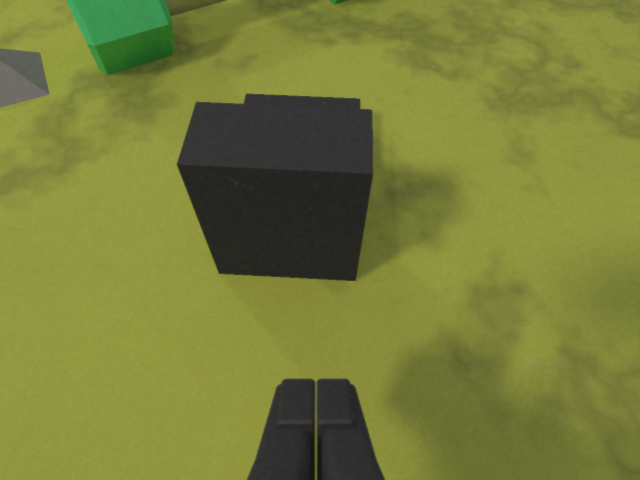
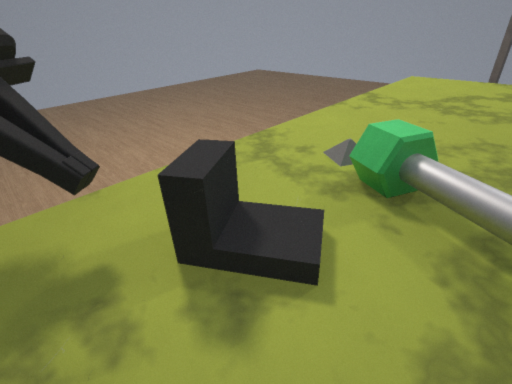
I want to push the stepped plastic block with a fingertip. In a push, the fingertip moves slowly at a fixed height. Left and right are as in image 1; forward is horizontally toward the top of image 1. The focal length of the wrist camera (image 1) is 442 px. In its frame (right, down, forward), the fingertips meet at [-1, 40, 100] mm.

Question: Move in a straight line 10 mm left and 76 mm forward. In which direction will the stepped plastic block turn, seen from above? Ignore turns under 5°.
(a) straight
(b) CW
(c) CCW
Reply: a

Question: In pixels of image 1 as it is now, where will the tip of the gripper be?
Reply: [286, 164]

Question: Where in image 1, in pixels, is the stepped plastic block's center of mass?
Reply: [291, 182]

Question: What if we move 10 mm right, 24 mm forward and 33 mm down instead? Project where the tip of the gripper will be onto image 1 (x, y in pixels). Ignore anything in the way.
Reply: [346, 356]

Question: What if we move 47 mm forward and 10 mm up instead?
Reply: [316, 221]

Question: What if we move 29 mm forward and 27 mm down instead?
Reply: [316, 337]
